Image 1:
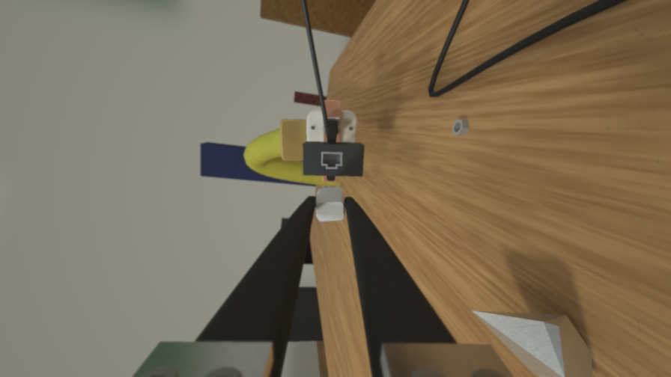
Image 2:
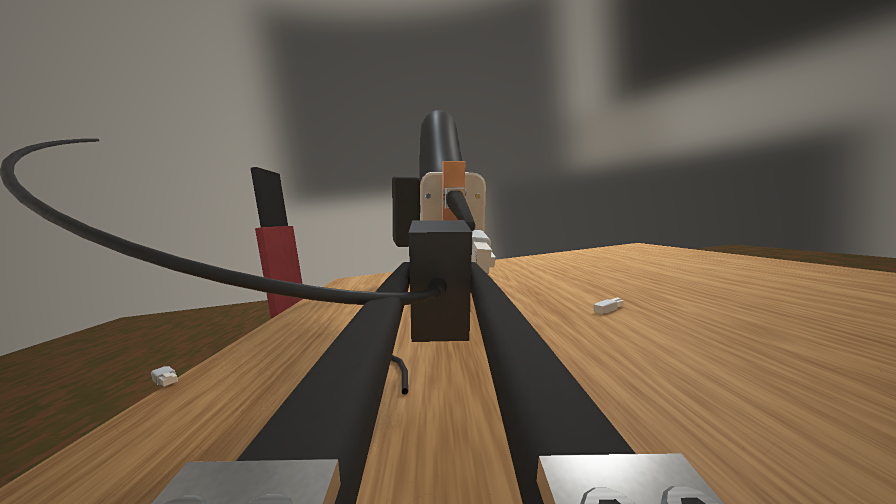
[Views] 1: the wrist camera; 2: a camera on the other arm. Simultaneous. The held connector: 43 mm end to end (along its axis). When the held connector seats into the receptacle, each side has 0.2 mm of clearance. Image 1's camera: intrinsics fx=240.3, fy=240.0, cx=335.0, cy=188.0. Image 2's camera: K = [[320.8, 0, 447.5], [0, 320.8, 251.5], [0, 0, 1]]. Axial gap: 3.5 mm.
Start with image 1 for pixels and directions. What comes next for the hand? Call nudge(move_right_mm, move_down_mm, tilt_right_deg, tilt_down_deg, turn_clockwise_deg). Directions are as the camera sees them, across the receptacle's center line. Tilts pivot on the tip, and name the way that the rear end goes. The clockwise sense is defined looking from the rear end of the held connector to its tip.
nudge(0.7, -21.5, 0, 0, 5)
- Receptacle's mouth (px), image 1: [331, 159]
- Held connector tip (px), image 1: [330, 190]
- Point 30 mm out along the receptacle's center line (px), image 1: [331, 165]
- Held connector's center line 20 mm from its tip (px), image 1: [330, 199]
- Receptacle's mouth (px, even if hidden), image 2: [436, 264]
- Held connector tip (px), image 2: [483, 261]
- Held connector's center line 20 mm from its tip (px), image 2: [476, 250]
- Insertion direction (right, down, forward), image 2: [0.06, 0.25, -0.97]
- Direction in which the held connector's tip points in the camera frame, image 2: [0.06, 0.25, -0.97]
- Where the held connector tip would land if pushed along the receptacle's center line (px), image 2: [484, 263]
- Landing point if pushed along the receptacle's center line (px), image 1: [330, 189]
